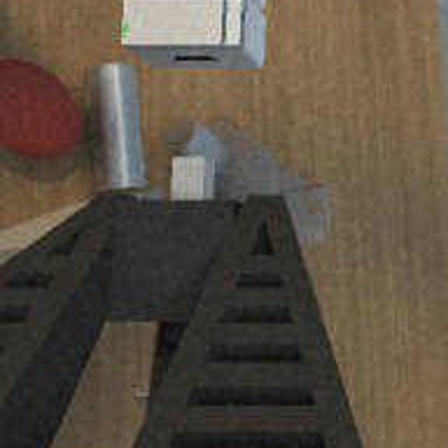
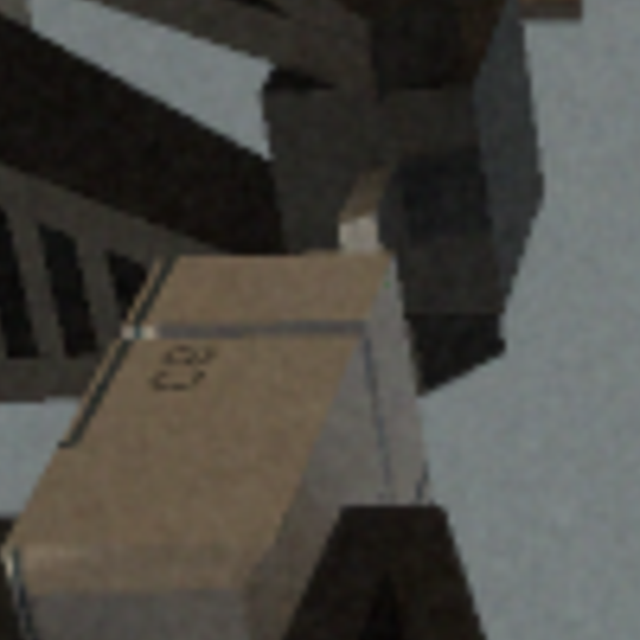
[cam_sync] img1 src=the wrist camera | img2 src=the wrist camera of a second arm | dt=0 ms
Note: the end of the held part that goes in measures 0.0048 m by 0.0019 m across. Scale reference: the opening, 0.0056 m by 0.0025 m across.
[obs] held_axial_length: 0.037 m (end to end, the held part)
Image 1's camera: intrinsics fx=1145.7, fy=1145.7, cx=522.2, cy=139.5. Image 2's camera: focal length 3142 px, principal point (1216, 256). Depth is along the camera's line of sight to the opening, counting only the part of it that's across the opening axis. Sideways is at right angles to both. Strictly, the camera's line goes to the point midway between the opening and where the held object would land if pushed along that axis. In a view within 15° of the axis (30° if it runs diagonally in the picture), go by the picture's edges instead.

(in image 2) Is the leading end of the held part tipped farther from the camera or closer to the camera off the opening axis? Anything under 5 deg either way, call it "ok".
ok
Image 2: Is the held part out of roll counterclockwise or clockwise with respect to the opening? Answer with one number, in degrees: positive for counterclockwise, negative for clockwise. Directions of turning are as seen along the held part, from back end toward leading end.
0
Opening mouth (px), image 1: (195, 58)
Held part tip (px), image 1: (191, 158)
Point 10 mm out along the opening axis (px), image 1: (190, 145)
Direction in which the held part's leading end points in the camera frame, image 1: [0.00, -0.99, 0.16]
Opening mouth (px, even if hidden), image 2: (302, 379)
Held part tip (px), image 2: (362, 256)
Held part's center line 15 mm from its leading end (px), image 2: (421, 116)
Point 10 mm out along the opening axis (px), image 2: (349, 270)
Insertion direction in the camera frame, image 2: [0.03, 0.49, -0.87]
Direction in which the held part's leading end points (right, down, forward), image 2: [0.03, 0.49, -0.87]
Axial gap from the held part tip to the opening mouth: 0.0115 m
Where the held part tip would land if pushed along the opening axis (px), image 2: (308, 380)
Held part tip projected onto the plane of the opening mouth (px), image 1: (196, 59)
